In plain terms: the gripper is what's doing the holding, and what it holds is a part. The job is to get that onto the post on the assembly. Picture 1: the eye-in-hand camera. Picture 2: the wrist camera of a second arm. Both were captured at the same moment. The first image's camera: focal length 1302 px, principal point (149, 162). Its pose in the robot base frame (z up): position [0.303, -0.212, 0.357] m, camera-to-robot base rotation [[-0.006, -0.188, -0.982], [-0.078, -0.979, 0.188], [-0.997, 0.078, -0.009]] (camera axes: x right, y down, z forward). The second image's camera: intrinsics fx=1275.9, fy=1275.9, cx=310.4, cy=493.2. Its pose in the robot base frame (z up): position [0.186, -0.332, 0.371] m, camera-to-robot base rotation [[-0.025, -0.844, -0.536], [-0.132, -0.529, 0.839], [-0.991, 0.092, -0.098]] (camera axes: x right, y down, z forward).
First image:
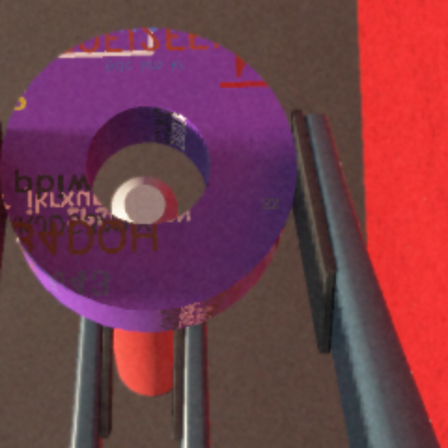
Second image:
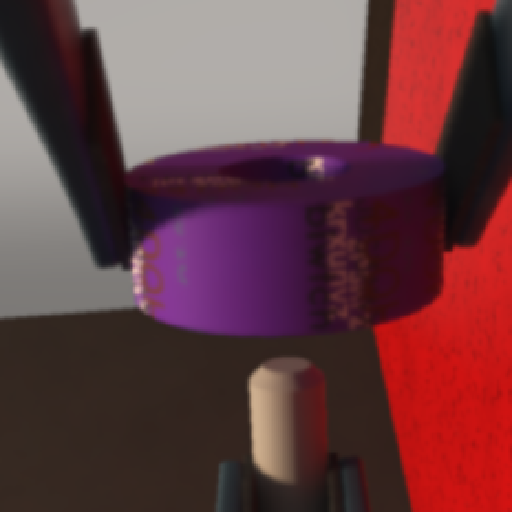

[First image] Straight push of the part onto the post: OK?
Yes. It's lined up and straight, so guide it straight on.
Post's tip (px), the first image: (144, 204)
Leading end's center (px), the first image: (148, 197)
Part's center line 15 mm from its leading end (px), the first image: (148, 164)
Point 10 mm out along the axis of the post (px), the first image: (143, 185)
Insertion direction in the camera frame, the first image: [0.01, 0.31, 0.95]
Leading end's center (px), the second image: (289, 289)
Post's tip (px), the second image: (286, 365)
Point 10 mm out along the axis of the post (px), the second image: (283, 290)
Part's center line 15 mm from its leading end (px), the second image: (284, 168)
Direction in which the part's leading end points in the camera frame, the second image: [0.03, 0.90, 0.43]
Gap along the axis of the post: 10.8 mm
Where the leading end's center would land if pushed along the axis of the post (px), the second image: (293, 369)
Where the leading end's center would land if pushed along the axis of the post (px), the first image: (149, 217)
